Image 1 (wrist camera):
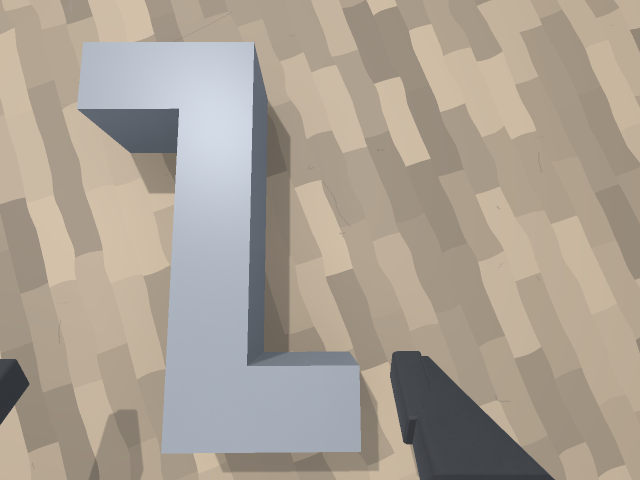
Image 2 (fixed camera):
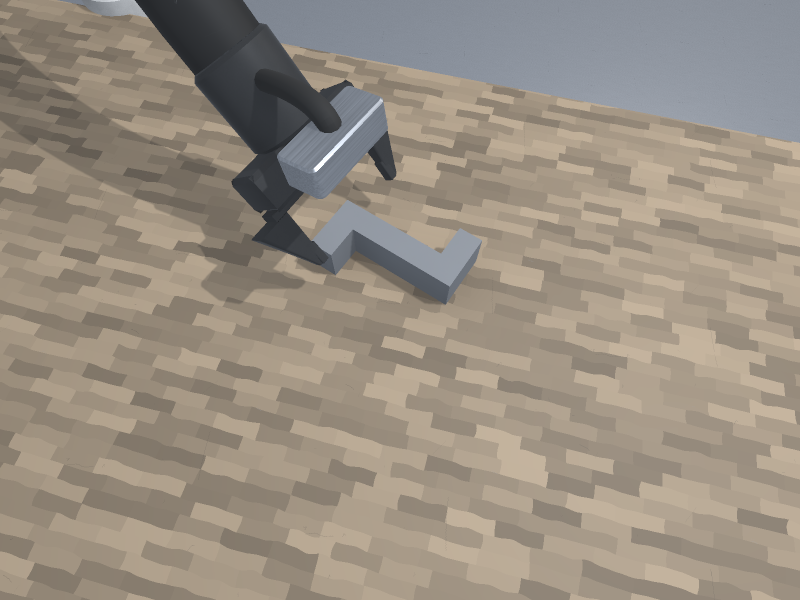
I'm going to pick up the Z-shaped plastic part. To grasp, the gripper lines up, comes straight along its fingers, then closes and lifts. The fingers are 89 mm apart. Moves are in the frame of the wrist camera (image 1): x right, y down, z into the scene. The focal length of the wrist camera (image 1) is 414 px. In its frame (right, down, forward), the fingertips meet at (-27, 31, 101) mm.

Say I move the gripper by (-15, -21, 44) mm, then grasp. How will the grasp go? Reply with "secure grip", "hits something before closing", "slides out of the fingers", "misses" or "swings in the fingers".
hits something before closing

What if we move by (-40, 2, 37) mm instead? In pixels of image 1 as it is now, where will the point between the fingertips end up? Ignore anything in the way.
(119, 339)

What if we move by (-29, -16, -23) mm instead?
(18, 318)
